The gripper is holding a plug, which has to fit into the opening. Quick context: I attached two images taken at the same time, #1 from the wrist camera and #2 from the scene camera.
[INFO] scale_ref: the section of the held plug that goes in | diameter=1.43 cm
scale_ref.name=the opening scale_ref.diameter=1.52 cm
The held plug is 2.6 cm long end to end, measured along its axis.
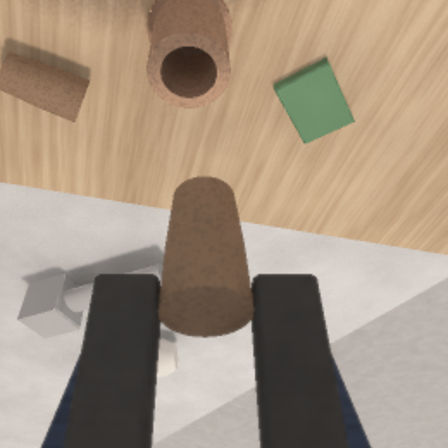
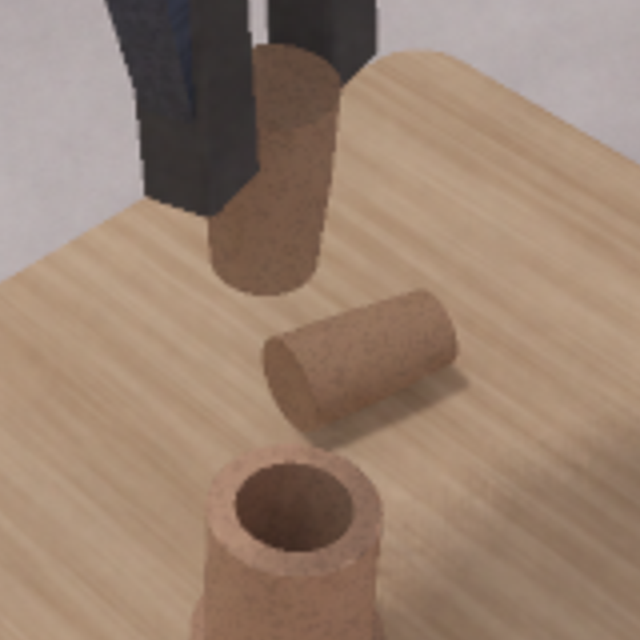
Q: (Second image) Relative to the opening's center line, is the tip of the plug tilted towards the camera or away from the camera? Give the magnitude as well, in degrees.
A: 0 degrees
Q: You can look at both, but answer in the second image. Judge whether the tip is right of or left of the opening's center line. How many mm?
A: Left, 5.1 mm
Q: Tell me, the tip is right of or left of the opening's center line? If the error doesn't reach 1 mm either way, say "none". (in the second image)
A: Left
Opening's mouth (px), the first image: [188, 73]
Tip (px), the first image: [203, 199]
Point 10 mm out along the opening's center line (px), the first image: [188, 92]
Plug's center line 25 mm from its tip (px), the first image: [206, 310]
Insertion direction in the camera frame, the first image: [-0.02, -0.69, 0.72]
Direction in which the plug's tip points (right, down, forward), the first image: [-0.02, -0.69, 0.72]
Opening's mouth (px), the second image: [294, 506]
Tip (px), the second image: [263, 259]
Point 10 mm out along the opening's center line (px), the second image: [297, 454]
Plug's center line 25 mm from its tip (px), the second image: [270, 90]
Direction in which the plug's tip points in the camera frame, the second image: [0.08, 0.75, 0.65]
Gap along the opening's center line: 44.1 mm
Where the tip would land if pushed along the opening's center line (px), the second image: [254, 510]
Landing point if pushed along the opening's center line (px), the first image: [201, 86]
